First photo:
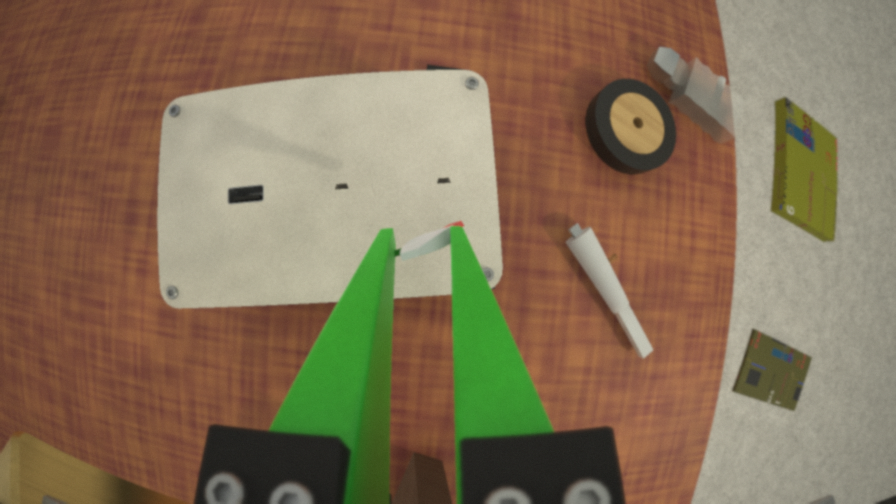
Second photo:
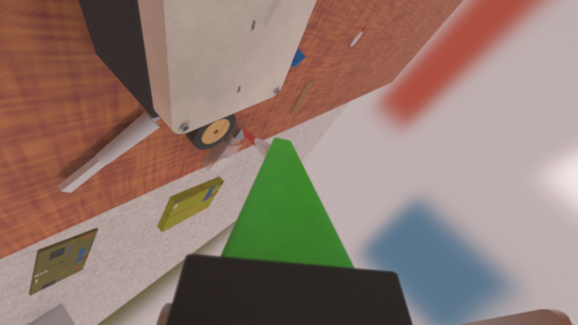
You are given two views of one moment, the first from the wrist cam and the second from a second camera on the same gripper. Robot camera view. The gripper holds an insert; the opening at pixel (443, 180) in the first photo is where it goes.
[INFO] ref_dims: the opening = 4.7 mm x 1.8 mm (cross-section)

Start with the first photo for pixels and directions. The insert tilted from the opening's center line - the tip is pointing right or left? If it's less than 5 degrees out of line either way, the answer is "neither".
right

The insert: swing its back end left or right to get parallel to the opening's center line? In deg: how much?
right, 20.7 degrees

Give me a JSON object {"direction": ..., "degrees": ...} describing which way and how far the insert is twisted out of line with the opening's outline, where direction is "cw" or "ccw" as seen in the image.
{"direction": "ccw", "degrees": 14.0}

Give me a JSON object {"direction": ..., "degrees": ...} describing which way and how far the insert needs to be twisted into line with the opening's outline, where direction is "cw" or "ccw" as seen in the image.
{"direction": "cw", "degrees": 14.0}

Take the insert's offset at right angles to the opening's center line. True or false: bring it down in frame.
False

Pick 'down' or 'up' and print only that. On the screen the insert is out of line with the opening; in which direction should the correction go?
up

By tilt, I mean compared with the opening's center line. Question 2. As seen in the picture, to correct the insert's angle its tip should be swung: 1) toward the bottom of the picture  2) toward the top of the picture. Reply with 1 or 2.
1

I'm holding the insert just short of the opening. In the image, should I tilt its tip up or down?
Down
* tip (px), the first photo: (456, 224)
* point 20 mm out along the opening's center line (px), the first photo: (451, 166)
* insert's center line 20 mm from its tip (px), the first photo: (434, 238)
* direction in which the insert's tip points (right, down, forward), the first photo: [0.25, -0.21, 0.94]
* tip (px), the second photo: (244, 131)
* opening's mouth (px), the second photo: (238, 89)
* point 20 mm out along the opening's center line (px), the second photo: (265, 115)
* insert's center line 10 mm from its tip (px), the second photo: (256, 142)
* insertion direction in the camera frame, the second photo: [-0.70, -0.69, 0.18]
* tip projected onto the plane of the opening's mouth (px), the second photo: (211, 98)
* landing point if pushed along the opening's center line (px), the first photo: (446, 231)
